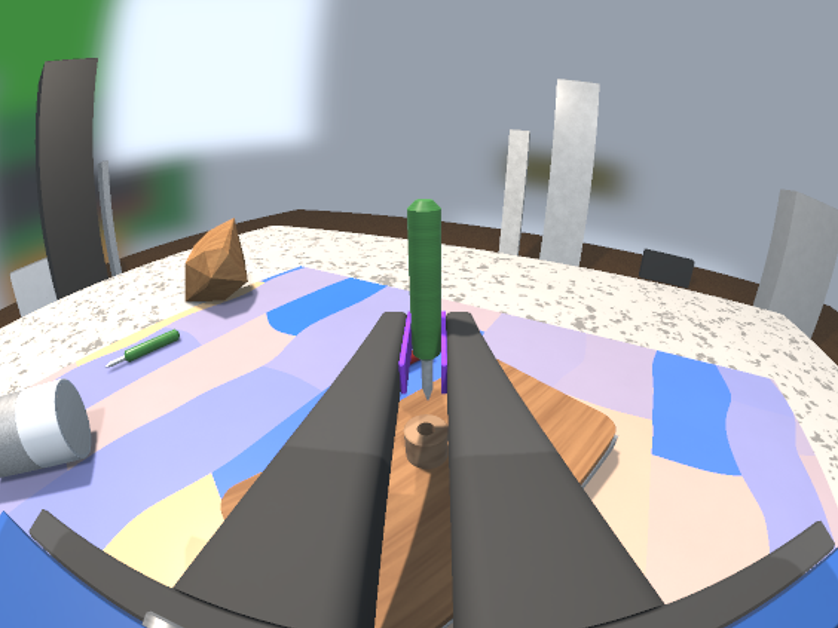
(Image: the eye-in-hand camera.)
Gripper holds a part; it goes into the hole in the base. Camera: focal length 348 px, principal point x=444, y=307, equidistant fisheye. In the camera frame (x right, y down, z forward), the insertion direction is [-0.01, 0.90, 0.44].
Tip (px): x=428, y=400
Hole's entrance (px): x=425, y=428
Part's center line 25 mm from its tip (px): x=426, y=322
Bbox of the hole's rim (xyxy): [416, 422, 435, 435]
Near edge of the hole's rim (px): x=426, y=435
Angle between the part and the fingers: 90°
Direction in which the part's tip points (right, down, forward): [-0.01, 0.90, 0.44]
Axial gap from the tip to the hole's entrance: 10 mm
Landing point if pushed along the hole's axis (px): x=428, y=425
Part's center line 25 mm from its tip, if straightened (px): x=426, y=322
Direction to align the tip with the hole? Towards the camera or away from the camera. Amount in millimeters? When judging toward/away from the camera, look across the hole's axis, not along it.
2 mm towards
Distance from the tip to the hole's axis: 2 mm
